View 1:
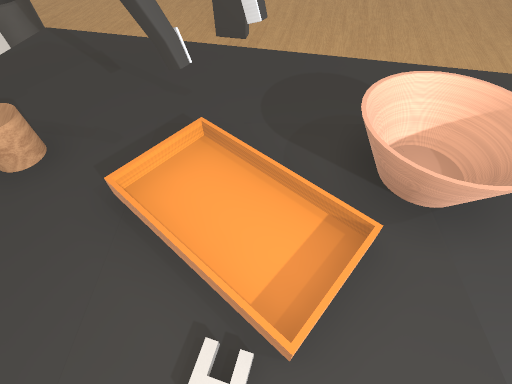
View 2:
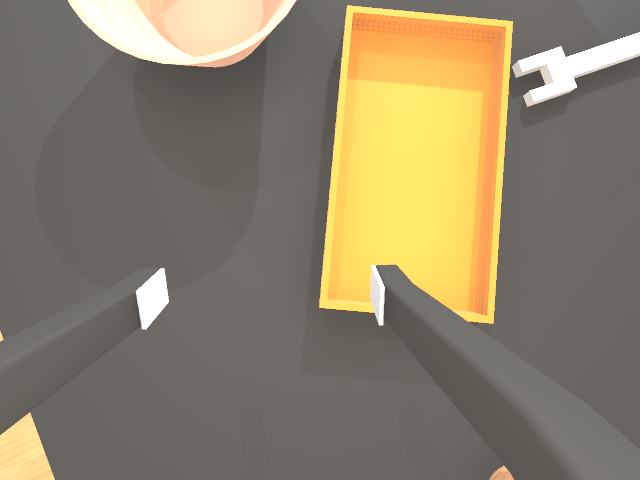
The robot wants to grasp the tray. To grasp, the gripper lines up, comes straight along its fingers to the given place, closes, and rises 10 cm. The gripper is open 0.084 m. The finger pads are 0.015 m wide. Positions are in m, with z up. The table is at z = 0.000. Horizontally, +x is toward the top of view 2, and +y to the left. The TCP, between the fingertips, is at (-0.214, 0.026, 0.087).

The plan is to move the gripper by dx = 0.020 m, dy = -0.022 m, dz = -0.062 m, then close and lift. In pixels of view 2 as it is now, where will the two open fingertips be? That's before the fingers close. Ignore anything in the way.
(247, 243) and (391, 241)

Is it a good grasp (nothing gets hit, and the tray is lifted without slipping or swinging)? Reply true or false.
false

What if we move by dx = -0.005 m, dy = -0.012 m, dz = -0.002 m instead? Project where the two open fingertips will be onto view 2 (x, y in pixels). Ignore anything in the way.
(197, 296) and (398, 293)

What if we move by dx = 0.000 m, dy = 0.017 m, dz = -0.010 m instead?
(138, 283) and (329, 280)

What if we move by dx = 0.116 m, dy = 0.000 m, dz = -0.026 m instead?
(192, 48) and (360, 47)

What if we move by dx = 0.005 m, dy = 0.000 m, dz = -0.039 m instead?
(197, 271) and (359, 269)
